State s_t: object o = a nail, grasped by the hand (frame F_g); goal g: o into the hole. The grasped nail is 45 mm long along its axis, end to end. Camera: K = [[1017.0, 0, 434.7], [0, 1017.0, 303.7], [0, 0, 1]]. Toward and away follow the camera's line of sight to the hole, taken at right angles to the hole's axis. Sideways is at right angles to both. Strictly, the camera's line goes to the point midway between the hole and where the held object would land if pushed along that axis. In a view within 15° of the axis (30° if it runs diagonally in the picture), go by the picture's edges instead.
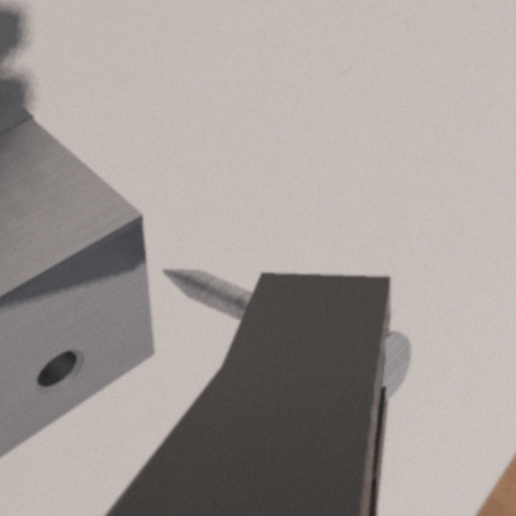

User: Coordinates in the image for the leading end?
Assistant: x=164, y=270
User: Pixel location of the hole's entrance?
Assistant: x=60, y=372
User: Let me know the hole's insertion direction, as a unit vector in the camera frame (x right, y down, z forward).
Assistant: [-0.74, -0.59, 0.32]
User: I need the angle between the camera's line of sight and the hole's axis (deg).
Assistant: 59
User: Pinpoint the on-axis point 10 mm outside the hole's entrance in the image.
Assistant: x=100, y=412
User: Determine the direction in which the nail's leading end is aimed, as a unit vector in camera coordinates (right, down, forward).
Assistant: [-0.81, -0.31, 0.50]
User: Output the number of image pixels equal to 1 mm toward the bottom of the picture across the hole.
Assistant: 6.6
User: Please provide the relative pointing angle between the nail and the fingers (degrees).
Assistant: 55
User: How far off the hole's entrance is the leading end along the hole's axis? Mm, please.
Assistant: 1.4 mm
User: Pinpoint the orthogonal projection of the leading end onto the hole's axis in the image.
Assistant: x=65, y=377
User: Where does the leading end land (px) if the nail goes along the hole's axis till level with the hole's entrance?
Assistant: x=158, y=265
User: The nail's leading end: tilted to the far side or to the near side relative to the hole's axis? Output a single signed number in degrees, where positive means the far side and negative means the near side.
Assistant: 15
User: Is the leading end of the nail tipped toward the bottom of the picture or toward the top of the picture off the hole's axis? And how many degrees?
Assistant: 12° down
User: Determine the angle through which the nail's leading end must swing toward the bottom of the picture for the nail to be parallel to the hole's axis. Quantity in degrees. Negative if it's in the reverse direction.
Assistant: -12
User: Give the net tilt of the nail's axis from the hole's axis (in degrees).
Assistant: 19
